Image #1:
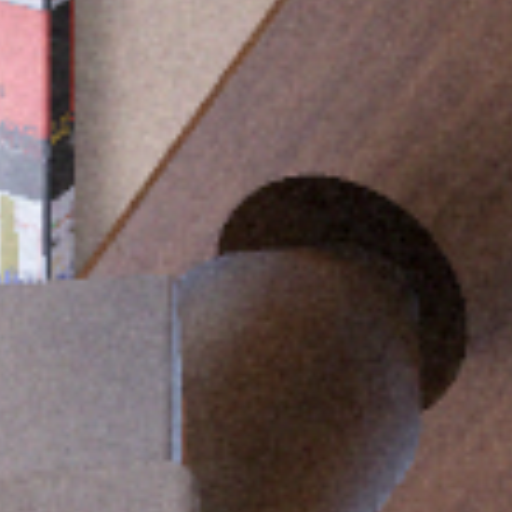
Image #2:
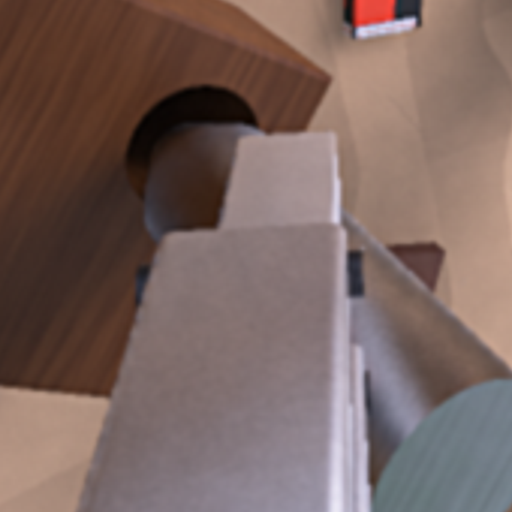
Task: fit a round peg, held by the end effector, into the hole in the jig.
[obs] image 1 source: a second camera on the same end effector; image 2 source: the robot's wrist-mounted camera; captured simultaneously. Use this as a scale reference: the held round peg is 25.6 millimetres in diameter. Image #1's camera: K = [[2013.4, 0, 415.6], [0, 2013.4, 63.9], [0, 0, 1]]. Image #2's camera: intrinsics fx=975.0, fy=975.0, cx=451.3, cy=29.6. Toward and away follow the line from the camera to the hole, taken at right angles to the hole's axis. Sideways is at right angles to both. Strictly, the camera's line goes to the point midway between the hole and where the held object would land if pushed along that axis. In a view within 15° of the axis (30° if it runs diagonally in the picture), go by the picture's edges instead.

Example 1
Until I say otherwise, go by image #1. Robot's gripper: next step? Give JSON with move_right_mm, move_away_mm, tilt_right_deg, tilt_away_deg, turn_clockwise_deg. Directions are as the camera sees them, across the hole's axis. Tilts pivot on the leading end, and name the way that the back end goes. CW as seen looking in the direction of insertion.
{"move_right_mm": -1.6, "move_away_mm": 1.5, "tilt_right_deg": 1, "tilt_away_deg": 0, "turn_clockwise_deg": 0}
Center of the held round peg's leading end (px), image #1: (358, 305)
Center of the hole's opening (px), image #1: (338, 302)
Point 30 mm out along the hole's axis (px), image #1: (178, 478)
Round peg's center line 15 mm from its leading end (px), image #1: (284, 385)
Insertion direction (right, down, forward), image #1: [0.39, -0.37, 0.84]
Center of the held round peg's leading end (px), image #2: (184, 154)
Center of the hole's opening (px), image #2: (194, 149)
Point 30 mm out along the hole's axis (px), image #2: (263, 226)
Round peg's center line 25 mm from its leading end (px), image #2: (240, 219)
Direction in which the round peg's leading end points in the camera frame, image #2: [-0.58, -0.33, 0.75]
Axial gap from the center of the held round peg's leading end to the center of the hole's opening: 0 mm
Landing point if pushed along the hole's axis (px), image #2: (183, 154)
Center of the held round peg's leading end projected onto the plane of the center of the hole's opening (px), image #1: (359, 304)
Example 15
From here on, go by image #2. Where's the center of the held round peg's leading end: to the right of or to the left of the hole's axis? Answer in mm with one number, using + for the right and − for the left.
-2
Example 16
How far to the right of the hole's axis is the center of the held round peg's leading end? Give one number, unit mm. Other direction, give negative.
-2
